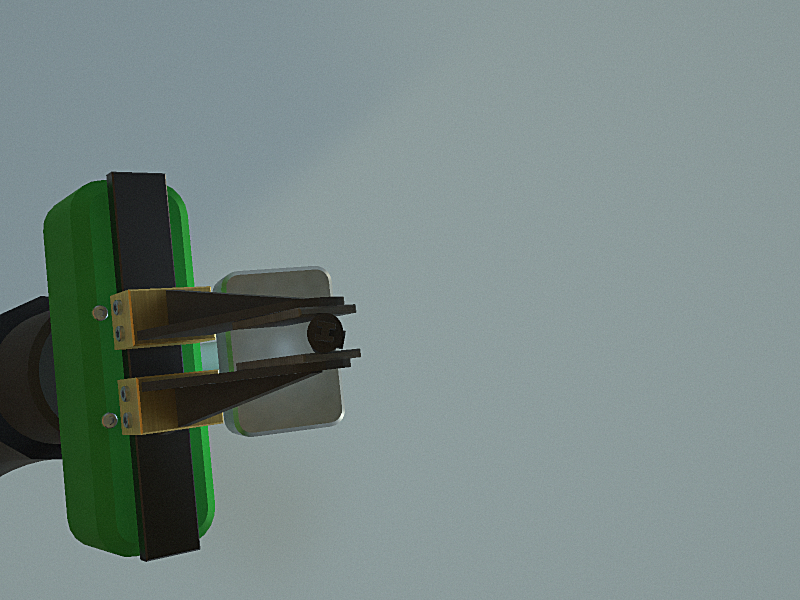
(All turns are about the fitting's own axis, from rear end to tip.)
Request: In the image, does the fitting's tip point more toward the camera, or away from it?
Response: Toward

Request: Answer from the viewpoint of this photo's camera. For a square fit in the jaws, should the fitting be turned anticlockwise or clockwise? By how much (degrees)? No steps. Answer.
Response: 15.8° anticlockwise

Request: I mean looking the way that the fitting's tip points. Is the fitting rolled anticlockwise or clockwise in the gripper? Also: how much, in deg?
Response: 15.8° anticlockwise
